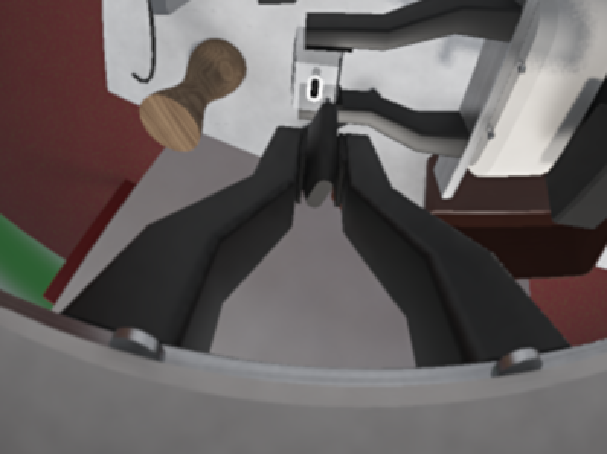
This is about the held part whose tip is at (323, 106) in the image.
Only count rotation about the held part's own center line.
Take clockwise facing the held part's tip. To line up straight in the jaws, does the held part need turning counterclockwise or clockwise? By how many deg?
clockwise, 20°
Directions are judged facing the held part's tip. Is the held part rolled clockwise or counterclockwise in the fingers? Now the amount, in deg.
counterclockwise, 20°
